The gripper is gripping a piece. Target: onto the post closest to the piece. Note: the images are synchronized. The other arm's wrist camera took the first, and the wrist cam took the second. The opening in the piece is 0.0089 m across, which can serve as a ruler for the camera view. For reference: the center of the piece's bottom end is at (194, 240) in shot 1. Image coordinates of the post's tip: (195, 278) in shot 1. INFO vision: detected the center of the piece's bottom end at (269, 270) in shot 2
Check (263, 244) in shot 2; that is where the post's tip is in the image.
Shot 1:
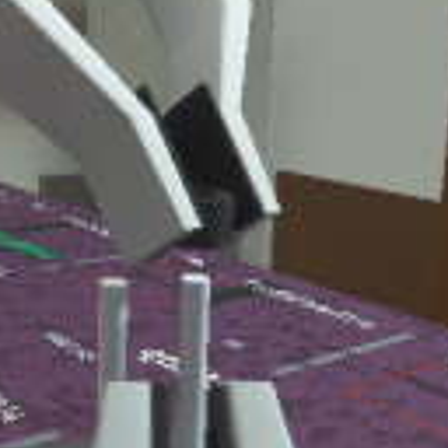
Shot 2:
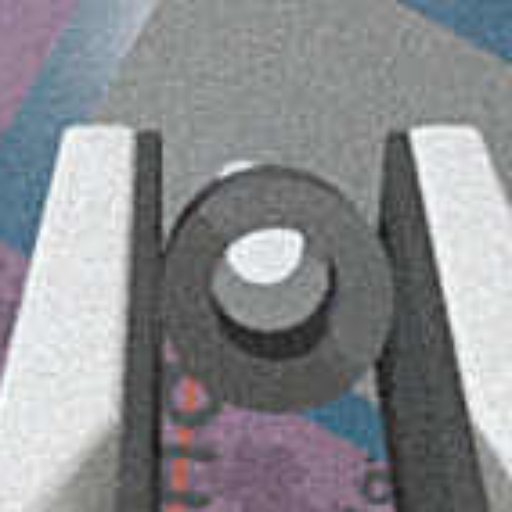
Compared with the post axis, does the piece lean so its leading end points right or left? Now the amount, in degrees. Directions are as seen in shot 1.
0°
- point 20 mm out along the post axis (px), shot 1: (199, 185)
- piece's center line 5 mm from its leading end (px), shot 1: (195, 217)
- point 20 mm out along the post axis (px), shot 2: (278, 289)
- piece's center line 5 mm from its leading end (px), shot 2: (272, 282)
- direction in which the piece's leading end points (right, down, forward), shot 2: [0.00, 0.07, 1.00]
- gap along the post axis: 8.2 mm
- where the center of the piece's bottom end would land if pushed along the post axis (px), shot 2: (263, 253)
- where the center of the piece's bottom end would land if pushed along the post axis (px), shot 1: (193, 277)
